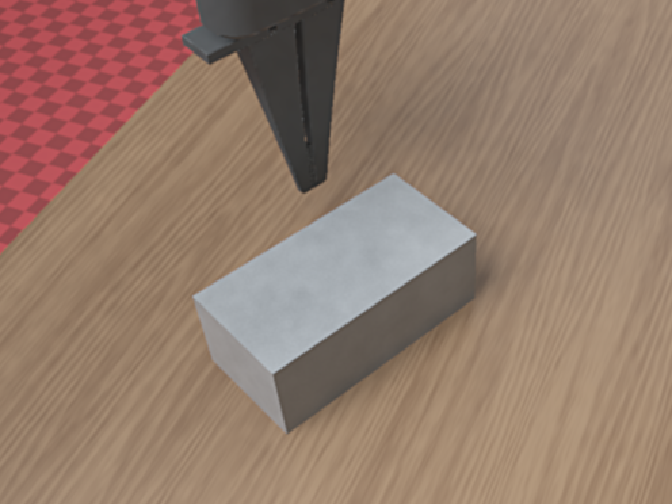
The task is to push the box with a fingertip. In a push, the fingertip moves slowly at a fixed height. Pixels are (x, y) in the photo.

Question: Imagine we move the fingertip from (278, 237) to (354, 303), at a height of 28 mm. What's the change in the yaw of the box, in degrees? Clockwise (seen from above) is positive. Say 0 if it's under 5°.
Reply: 0
